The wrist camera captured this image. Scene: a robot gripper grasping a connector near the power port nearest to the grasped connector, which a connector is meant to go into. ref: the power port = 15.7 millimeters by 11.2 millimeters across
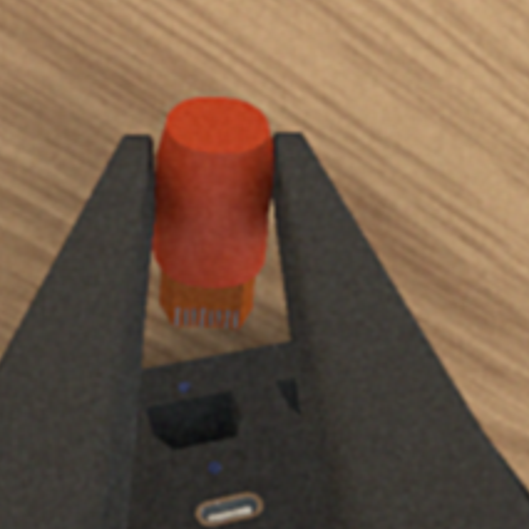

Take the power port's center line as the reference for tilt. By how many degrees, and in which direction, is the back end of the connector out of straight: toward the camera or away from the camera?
12°, toward the camera
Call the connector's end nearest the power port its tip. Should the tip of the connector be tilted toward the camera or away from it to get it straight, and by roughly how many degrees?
Toward the camera, 12°
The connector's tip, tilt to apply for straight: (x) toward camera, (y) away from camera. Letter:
x
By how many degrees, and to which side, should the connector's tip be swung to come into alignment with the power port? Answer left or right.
4 degrees, right
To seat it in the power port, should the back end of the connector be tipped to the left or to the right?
left
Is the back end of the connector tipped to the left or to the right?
right
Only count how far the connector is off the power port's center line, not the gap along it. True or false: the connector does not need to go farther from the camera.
False
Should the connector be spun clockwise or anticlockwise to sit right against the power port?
anticlockwise
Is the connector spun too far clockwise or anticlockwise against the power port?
clockwise
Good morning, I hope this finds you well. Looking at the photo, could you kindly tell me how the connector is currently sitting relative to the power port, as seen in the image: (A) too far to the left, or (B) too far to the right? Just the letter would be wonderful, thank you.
B
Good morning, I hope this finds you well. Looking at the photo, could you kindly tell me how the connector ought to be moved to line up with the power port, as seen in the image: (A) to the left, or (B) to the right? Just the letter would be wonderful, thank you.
A
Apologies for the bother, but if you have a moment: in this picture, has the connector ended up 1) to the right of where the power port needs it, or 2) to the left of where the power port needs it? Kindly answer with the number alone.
1
